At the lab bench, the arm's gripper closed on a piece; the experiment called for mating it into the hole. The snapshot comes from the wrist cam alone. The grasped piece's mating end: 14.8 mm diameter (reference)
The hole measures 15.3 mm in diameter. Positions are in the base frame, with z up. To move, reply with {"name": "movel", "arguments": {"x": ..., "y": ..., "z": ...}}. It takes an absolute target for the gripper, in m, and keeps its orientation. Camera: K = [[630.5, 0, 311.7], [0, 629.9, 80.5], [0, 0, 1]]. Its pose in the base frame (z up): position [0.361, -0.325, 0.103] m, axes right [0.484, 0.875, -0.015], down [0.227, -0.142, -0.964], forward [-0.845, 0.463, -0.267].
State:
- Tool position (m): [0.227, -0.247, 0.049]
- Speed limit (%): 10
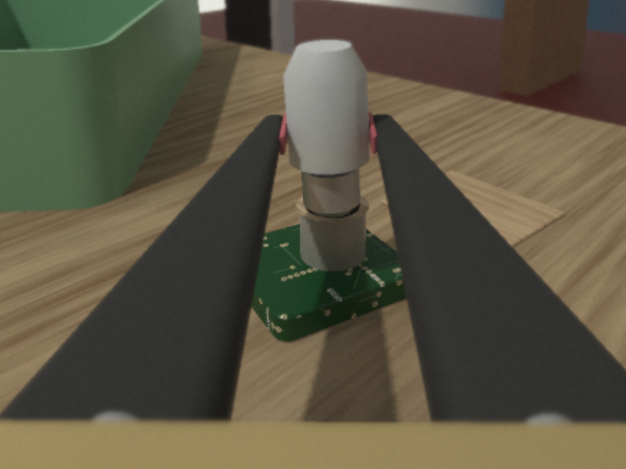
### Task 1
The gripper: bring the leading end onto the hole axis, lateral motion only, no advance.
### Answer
{"name": "movel", "arguments": {"x": 0.218, "y": -0.241, "z": 0.049}}
